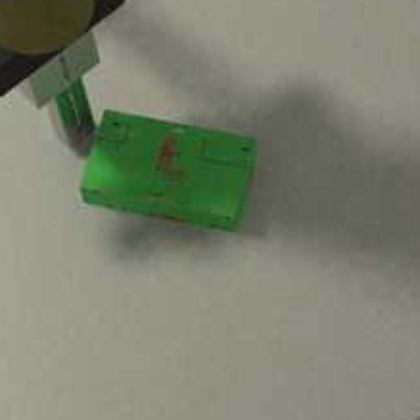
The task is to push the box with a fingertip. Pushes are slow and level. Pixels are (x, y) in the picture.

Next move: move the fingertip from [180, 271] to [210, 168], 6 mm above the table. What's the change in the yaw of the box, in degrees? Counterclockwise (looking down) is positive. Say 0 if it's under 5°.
41
